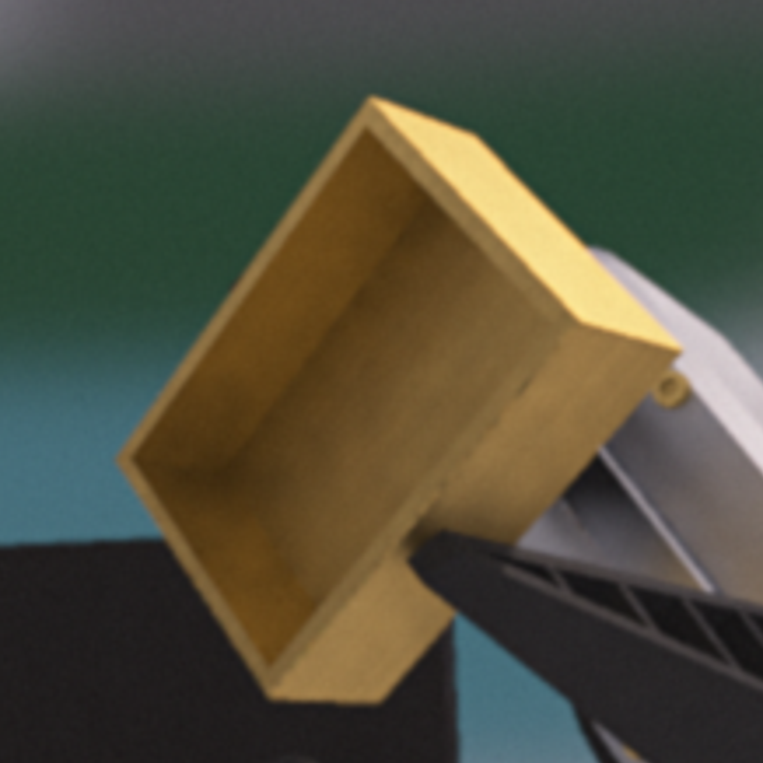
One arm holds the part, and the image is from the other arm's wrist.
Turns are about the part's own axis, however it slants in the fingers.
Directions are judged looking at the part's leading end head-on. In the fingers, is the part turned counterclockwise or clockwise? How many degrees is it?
Counterclockwise, 4 degrees
